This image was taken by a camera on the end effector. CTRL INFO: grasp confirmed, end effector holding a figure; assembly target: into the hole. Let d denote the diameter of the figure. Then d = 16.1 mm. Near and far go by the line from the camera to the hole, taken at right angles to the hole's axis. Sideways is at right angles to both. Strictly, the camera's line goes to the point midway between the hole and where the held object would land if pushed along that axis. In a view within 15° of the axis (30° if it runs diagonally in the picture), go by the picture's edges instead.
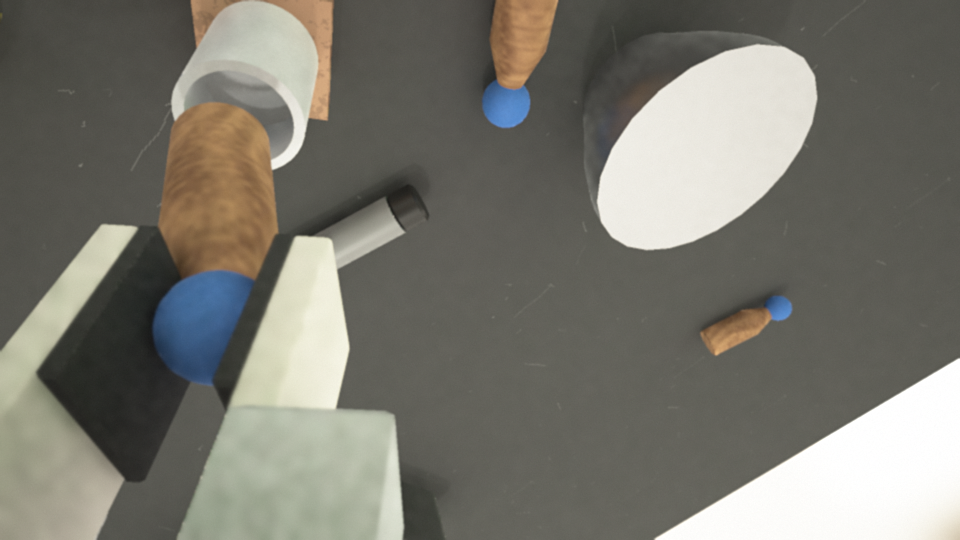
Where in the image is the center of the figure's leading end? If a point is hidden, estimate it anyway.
(221, 142)
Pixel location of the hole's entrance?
(240, 120)
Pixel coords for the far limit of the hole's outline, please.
(225, 158)
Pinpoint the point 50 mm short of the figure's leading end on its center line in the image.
(219, 356)
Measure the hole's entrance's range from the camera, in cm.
12.0 cm
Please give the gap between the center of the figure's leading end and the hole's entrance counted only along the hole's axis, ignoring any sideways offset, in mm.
8.0 mm
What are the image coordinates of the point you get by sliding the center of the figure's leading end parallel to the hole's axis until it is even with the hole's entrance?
(230, 120)
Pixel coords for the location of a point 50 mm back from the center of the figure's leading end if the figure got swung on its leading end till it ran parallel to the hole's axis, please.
(132, 368)
